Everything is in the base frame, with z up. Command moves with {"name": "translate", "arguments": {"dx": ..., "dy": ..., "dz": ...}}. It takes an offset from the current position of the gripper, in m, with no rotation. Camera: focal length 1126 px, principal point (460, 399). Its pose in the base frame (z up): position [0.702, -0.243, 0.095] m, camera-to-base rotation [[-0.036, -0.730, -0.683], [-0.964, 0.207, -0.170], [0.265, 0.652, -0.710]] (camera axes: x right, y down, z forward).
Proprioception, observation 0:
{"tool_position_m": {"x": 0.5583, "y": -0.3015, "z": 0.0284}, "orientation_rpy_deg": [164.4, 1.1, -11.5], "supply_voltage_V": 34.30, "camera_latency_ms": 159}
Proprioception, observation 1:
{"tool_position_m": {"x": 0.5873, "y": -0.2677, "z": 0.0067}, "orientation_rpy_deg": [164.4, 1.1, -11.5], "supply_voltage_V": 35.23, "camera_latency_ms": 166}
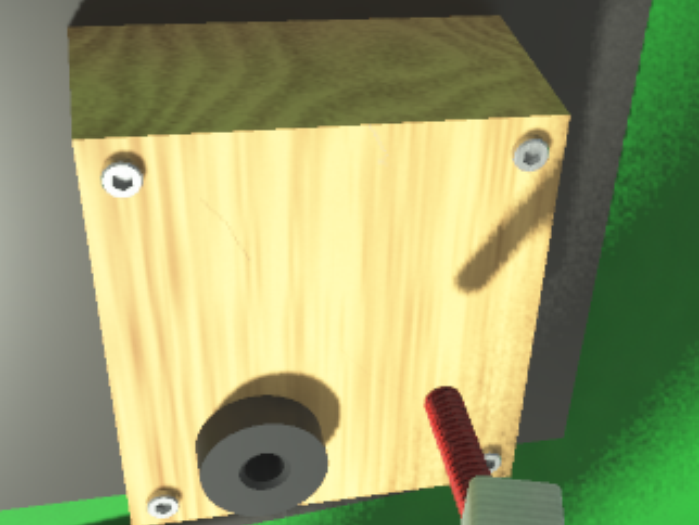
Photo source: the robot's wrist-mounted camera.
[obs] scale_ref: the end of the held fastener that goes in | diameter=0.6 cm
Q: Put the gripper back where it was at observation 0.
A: {"name": "translate", "arguments": {"dx": -0.0290, "dy": -0.0338, "dz": 0.0217}}

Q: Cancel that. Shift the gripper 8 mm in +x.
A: {"name": "translate", "arguments": {"dx": 0.0080, "dy": 0.0000, "dz": 0.0000}}
